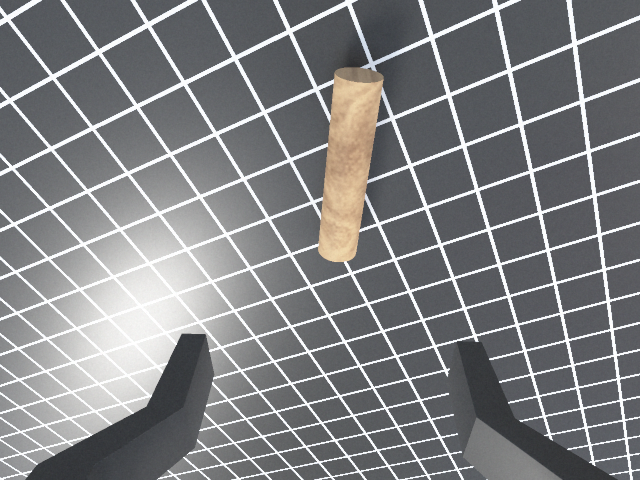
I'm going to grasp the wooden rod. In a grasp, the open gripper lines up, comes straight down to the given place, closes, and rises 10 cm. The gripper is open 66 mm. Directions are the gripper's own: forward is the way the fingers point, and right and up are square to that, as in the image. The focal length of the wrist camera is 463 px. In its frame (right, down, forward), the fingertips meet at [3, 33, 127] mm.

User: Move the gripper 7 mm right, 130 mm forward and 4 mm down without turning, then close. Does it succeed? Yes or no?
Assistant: No
